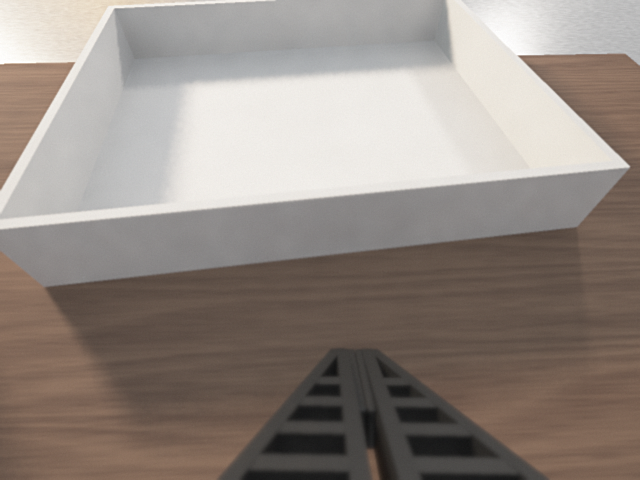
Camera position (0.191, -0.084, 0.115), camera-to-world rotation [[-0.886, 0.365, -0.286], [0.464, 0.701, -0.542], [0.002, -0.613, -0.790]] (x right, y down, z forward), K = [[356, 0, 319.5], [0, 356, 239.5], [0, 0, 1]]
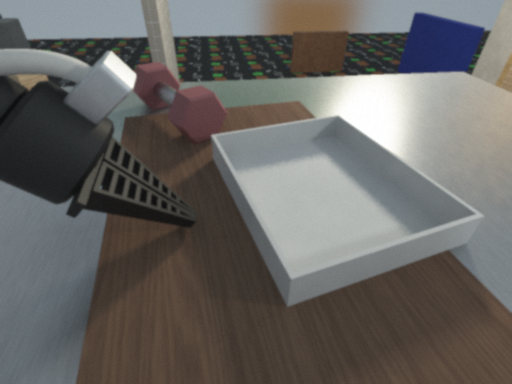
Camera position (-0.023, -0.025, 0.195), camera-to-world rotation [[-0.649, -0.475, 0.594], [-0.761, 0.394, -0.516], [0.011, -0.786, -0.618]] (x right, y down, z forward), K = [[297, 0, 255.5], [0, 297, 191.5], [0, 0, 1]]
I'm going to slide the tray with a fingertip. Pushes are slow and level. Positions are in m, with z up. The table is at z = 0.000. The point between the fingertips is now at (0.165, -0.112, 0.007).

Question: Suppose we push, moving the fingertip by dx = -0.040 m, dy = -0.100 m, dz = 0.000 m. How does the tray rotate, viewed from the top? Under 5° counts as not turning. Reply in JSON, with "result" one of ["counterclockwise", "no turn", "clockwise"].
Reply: {"result": "no turn"}
